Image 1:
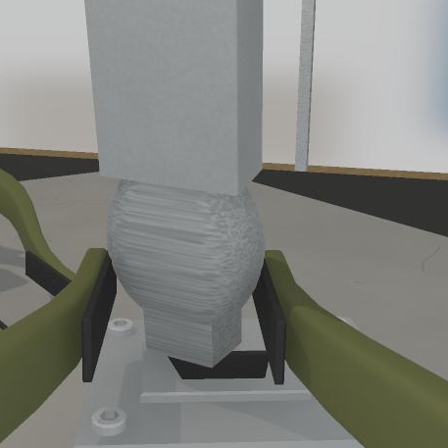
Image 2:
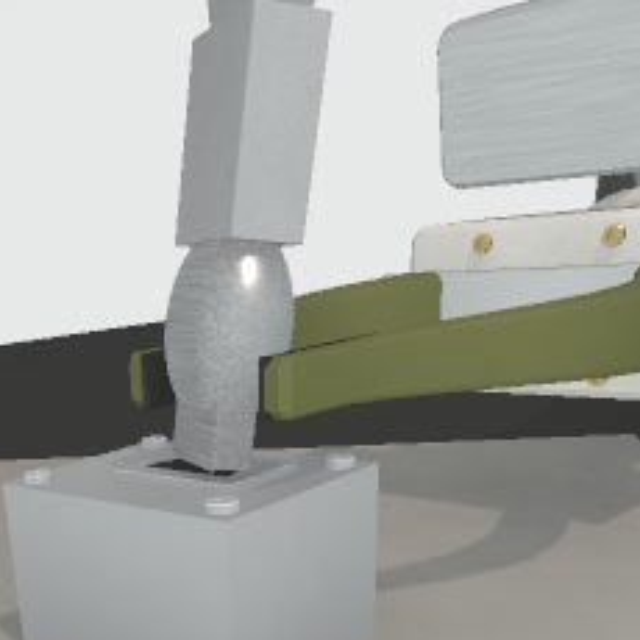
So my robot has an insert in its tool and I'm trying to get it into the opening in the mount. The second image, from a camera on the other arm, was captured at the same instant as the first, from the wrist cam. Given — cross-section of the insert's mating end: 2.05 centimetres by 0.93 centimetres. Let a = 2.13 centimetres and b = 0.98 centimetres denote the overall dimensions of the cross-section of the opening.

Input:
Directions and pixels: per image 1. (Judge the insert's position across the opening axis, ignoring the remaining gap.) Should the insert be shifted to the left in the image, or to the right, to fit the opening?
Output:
It should be shifted to the right.

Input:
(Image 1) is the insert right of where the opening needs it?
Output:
no

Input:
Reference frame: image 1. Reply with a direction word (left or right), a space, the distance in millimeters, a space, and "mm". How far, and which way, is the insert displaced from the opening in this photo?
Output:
left 6.8 mm

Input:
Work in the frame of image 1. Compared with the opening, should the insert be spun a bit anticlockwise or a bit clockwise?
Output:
anticlockwise

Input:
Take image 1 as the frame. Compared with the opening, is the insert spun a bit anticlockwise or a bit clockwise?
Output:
clockwise

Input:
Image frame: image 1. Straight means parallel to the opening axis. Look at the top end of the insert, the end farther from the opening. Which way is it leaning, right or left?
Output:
Left

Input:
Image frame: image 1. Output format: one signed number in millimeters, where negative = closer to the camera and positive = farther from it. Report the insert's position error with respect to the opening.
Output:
3.6

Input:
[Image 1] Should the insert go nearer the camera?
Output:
Yes

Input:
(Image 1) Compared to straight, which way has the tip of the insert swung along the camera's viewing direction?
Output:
Away from the camera
